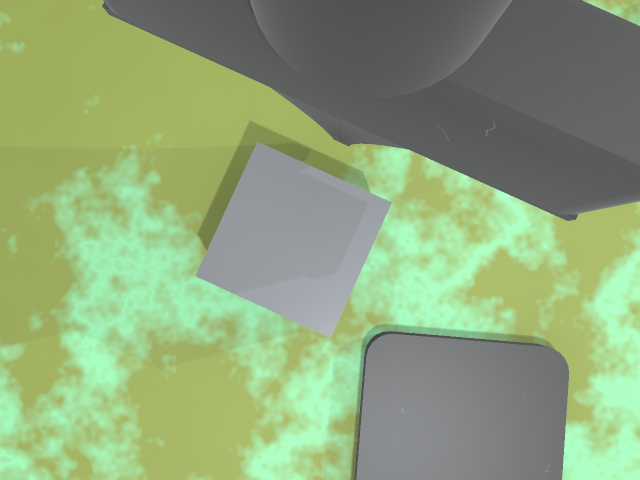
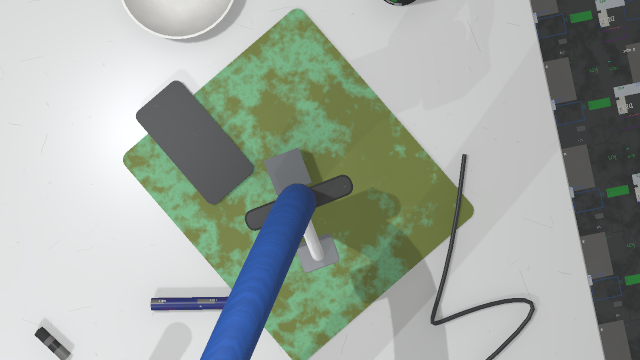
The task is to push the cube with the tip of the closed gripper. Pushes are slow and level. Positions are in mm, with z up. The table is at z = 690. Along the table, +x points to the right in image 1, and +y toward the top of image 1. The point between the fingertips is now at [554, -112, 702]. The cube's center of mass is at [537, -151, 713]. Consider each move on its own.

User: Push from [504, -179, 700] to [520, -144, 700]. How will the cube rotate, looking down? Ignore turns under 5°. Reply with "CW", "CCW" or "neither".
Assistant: CW

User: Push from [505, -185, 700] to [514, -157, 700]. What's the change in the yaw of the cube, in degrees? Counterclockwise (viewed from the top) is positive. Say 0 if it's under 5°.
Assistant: -14

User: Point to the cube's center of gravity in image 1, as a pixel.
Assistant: [296, 242]

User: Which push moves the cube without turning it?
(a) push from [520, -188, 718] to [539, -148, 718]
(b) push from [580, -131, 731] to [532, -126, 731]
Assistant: (a)

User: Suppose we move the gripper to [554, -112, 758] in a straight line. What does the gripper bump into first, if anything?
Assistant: Nothing

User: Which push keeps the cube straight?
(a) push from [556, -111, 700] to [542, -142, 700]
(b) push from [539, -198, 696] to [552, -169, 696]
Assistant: (a)

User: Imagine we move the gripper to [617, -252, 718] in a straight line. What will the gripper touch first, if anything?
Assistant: The cube

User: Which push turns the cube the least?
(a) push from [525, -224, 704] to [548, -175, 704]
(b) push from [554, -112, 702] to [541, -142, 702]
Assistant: (b)
